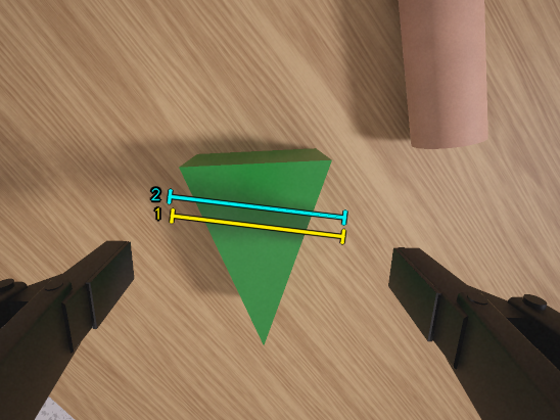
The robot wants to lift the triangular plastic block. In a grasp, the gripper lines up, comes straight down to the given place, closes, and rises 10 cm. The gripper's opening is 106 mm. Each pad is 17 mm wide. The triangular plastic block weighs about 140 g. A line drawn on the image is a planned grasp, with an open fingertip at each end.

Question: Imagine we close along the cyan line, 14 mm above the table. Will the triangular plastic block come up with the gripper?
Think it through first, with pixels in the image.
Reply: Open fingertips: (169, 196) and (344, 217)
Way in: clear.
The fingers overlap it by 26 mm from their tips.
Width at the pads: 58 mm
Once gripped, the pads press on it about 20° from head-on.
Weight: about 140 g
Center of mass: (258, 216), 4 mm horizontally from the middle of where it's gripped
The pads can hold that.
Answer: Yes
